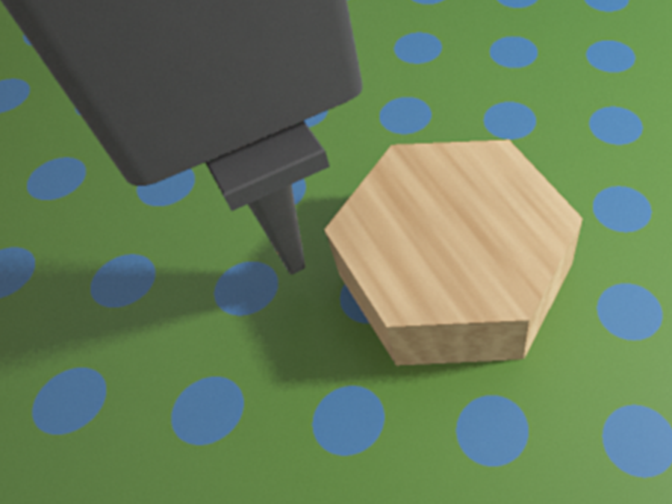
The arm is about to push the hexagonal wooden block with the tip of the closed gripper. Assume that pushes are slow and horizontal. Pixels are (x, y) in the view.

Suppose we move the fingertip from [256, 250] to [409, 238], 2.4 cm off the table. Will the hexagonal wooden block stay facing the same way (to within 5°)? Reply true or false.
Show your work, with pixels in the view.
In the view, it goes mostly right.
The center of mass is at [455, 247]. Projected to the push's height, it's at [454, 233].
The push's line passes through the center of mass.
Pushing right, through the center of mass, slides it with almost no turn.
Answer: true
